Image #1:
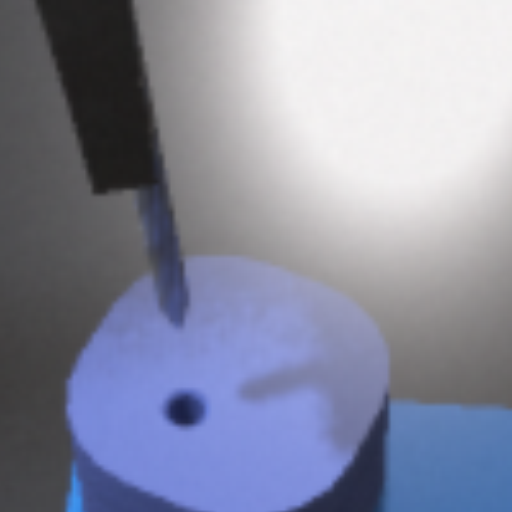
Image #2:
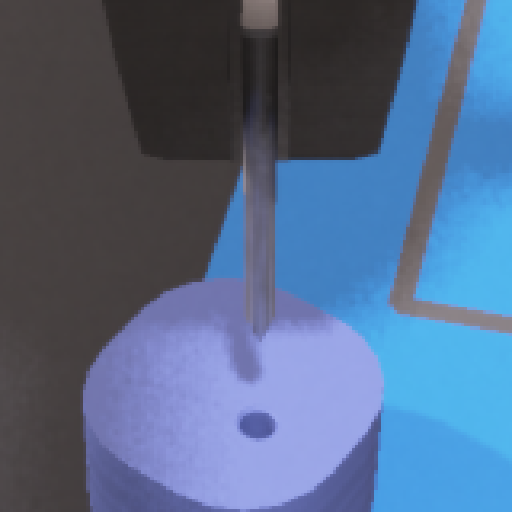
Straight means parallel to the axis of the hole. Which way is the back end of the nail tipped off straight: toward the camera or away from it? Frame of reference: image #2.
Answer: The back end is tipped toward the camera.

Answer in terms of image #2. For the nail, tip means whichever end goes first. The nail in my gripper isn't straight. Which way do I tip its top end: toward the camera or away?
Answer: Away from the camera.
